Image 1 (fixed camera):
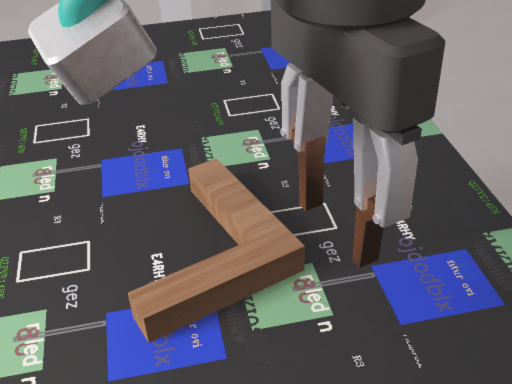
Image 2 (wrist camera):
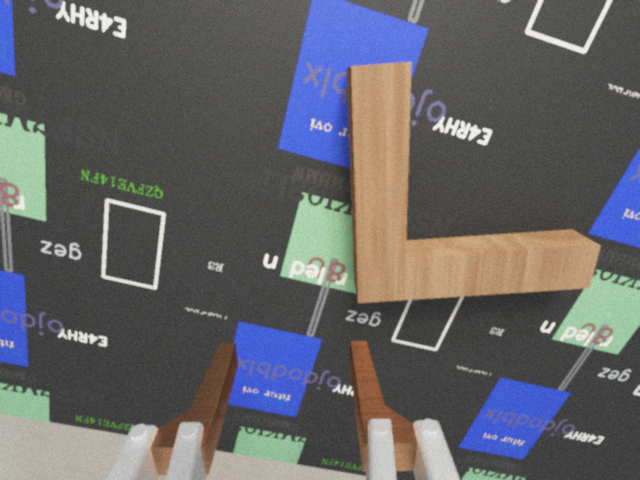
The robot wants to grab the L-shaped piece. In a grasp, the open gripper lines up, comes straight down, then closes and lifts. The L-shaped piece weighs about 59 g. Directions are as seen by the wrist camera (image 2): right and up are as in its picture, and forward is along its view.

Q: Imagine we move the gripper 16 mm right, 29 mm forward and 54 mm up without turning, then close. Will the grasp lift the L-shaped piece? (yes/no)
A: no

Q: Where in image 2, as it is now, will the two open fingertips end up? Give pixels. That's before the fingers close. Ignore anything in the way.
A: [283, 228] and [377, 226]

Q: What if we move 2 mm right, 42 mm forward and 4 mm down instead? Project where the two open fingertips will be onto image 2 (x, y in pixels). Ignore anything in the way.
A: [259, 337] and [347, 335]

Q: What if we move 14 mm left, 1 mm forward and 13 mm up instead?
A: [203, 321] and [315, 320]

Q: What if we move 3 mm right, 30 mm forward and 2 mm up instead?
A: [256, 333] and [350, 331]

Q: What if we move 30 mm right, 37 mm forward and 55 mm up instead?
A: [310, 225] and [400, 224]
